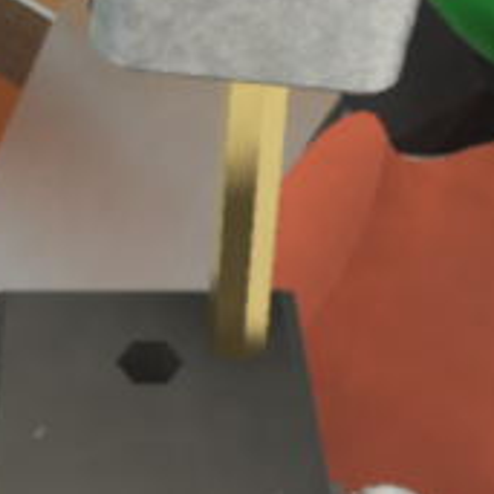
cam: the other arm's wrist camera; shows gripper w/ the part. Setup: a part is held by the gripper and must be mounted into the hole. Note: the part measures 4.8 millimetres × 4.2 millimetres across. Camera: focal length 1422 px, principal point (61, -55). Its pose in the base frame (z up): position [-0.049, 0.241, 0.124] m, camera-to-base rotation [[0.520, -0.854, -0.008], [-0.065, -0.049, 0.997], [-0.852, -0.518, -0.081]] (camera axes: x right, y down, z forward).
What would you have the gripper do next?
Tilt the part's rear end 2° away from the camera, pivoting on its leading end. Turn it 20° counterclockwise, as seen from its rear end. Move the part 6.8 mm left and 2.4 mm toward the camera. Then slide it straight in.
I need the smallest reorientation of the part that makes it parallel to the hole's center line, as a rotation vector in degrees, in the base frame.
[-2, -1, 2]
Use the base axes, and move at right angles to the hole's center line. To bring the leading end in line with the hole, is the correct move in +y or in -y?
-y
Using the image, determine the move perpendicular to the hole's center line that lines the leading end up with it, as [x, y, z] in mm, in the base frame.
[-4.4, -1.0, 5.6]
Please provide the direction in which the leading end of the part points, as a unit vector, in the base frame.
[-0.74, 0.45, -0.49]
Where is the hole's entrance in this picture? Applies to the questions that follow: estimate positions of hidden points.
(149, 362)
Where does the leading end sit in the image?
(235, 343)
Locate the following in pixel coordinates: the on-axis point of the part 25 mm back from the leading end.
(253, 91)
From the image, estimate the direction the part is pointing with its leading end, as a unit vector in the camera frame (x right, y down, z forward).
[0.01, 0.87, 0.50]
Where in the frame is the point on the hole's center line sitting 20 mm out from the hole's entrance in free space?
(150, 157)
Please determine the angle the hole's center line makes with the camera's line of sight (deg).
46°
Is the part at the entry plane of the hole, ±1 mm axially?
yes
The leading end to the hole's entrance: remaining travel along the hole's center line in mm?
0.2 mm
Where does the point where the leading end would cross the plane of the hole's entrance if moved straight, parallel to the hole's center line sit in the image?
(234, 345)
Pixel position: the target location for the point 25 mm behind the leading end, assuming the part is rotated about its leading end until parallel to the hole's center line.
(245, 82)
